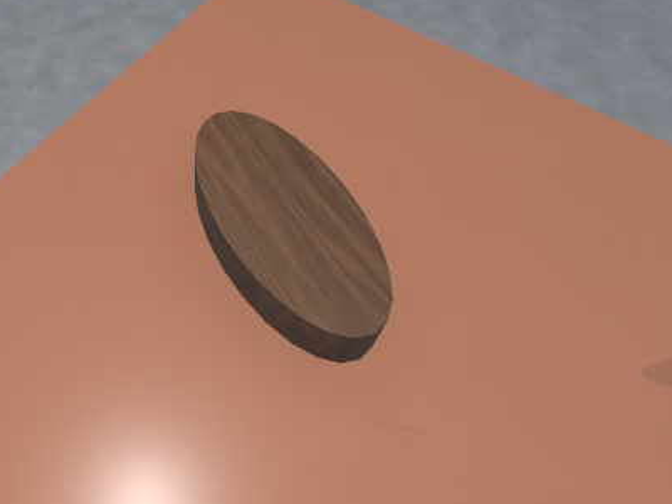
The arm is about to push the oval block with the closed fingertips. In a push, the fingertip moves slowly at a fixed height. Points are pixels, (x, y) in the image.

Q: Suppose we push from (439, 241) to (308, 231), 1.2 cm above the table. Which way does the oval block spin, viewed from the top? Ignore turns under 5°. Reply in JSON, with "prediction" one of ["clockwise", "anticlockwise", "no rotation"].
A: {"prediction": "no rotation"}
